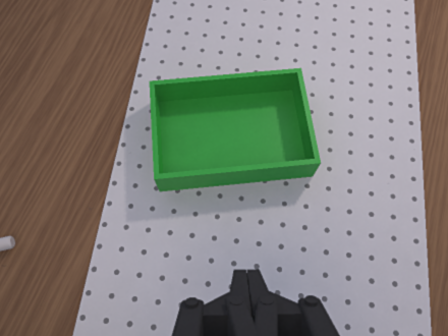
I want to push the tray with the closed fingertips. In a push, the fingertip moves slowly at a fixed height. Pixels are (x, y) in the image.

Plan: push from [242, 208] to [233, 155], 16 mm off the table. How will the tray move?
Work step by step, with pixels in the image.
In the image, it goes mostly up.
The center of mass is at [231, 131].
The push's line passes through the center of mass.
Pushing up, through the center of mass, slides it with almost no turn.
Answer: It slides along with almost no turn.
